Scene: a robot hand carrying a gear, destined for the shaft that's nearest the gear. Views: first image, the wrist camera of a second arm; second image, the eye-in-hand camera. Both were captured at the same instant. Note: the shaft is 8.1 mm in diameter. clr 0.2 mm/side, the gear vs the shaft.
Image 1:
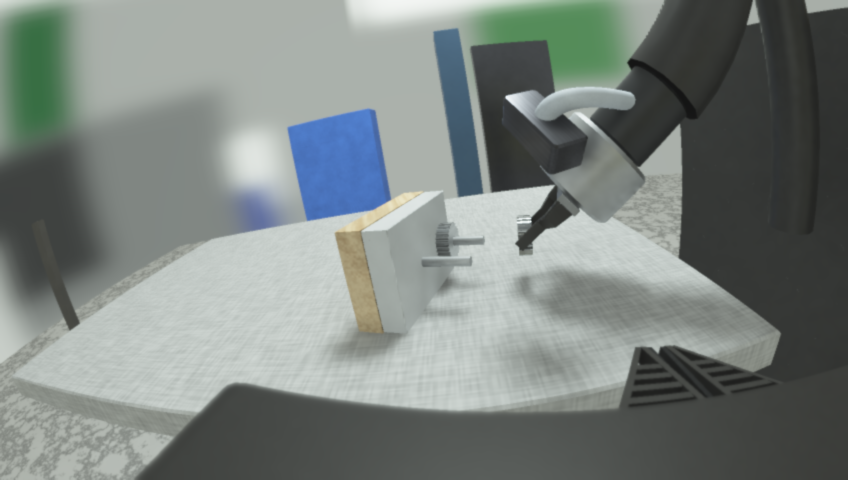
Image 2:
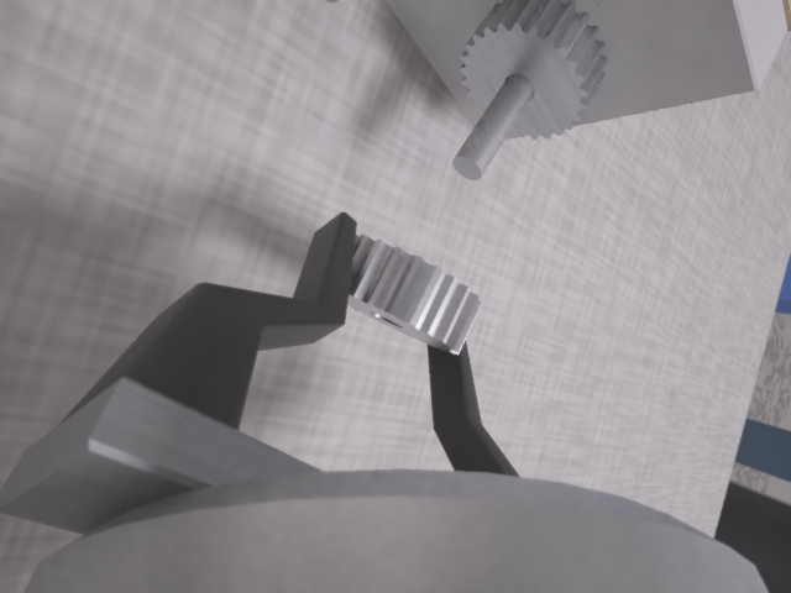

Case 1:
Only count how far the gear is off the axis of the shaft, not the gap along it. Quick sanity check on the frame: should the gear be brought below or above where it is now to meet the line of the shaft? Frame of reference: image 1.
Below
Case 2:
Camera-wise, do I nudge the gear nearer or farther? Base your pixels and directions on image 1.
farther
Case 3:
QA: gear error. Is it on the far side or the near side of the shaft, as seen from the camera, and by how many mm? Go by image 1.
Near side, 0.7 mm
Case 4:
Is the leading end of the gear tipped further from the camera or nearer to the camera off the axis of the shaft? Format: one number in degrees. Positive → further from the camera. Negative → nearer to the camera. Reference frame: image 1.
-8
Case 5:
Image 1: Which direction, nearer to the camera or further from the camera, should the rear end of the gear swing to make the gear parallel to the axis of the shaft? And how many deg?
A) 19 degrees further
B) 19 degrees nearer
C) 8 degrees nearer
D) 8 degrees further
C
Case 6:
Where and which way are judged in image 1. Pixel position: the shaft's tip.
(483,240)
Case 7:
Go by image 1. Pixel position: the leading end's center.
(517,235)
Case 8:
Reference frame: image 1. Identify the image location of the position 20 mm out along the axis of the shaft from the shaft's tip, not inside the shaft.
(506,239)
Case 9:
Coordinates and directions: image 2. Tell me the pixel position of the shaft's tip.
(466,168)
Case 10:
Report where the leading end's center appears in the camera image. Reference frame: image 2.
(408,272)
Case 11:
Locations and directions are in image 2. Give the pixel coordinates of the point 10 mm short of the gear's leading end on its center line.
(389,312)
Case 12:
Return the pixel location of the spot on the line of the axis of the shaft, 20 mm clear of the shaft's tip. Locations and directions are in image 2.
(424,233)
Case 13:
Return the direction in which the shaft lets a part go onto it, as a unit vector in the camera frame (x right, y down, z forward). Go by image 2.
[0.53, -0.82, 0.23]
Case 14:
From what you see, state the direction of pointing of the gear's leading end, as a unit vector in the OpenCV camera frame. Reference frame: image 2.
[0.44, -0.89, 0.13]
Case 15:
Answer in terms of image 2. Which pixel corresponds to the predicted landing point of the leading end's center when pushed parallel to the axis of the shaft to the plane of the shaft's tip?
(475,168)
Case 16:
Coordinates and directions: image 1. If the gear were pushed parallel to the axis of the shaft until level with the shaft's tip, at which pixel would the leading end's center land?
(483,237)
